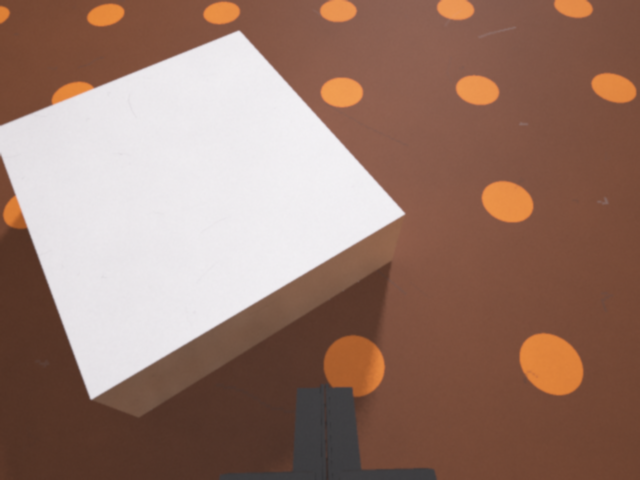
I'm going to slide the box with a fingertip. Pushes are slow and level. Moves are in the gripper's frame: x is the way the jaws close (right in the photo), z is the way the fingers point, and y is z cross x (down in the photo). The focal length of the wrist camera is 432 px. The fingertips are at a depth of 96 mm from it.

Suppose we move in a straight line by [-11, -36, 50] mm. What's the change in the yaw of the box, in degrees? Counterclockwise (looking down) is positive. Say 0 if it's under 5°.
27
